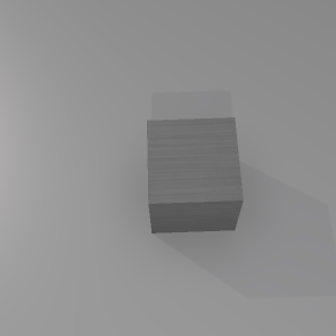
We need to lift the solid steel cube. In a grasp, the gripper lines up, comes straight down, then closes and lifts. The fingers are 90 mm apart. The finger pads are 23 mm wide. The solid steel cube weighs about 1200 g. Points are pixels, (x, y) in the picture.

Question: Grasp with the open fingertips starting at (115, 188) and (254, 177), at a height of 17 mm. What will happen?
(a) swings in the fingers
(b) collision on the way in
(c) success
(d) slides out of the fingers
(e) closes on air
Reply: c
